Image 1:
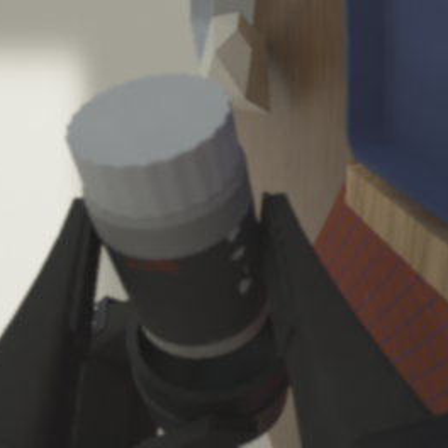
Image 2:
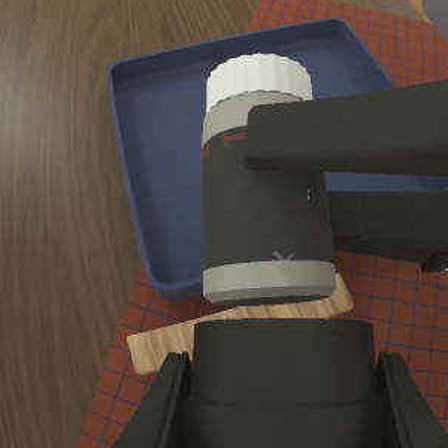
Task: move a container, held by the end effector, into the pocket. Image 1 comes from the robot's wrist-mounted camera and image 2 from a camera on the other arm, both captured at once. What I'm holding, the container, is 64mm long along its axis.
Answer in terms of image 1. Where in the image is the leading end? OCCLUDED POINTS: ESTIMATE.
(205, 308)
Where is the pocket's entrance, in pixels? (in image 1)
(209, 330)
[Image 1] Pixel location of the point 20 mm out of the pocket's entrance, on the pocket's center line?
(205, 294)
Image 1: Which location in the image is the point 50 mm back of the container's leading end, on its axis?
(162, 171)
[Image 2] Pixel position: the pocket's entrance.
(283, 330)
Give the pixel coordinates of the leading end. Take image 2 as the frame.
(270, 301)
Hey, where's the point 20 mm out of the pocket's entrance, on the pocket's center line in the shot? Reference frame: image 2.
(283, 255)
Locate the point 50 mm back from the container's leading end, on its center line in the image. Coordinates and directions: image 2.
(260, 125)
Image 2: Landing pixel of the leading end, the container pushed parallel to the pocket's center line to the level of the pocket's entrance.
(270, 329)
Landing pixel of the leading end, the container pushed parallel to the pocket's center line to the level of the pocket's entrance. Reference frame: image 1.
(207, 321)
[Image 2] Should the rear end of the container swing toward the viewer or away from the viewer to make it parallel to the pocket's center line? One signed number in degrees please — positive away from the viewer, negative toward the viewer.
6
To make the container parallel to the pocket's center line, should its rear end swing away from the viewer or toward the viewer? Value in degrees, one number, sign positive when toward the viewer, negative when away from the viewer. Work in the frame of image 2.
-6
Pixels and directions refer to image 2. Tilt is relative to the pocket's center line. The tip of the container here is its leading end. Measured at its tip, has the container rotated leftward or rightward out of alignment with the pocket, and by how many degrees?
Rightward, 4°
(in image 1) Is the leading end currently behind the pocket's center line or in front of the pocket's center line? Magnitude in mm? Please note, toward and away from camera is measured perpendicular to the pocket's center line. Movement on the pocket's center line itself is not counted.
behind, 3.2 mm
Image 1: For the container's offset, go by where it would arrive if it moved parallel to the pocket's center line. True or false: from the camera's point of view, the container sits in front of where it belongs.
False
